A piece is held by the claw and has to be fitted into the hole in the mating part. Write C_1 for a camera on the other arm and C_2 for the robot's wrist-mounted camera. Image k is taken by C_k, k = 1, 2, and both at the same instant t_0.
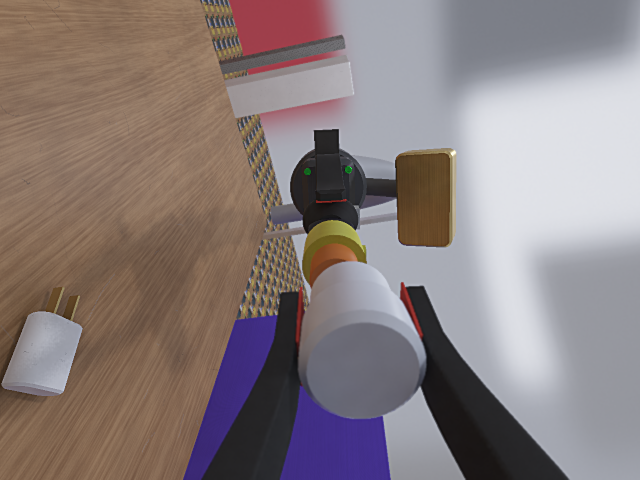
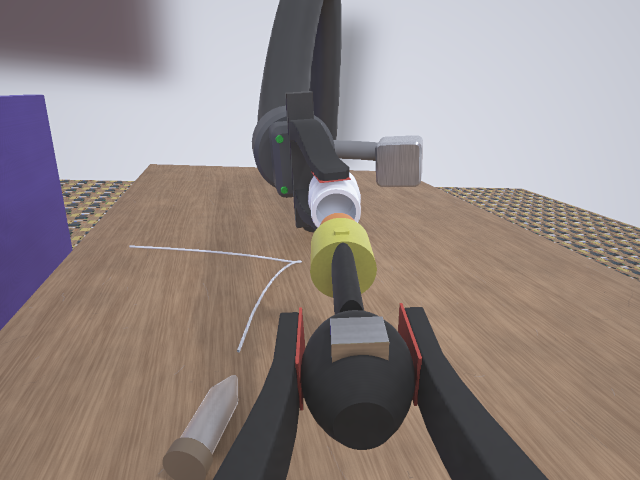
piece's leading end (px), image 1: [335, 282]
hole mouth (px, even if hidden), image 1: [350, 298]
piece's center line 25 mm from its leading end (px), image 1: [333, 255]
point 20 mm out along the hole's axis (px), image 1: [345, 271]
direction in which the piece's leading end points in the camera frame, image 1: [-0.01, 0.29, -0.96]
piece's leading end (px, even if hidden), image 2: [338, 230]
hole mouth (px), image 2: [336, 212]
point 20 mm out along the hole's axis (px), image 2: [338, 231]
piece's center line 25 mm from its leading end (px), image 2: [341, 258]
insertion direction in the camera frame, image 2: [-0.01, -0.44, 0.90]
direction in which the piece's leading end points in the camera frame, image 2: [-0.01, -0.43, 0.90]
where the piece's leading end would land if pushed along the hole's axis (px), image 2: [336, 219]
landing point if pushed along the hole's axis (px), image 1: [337, 298]
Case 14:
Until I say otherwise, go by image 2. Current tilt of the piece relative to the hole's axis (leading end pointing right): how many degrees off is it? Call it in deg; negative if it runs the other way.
0
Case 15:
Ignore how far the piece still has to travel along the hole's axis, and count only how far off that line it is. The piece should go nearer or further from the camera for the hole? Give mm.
Nearer, 3.6 mm.
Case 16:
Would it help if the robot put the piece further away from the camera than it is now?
No
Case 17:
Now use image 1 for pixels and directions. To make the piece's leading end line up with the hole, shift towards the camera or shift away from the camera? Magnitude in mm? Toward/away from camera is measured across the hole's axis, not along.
0.6 mm away
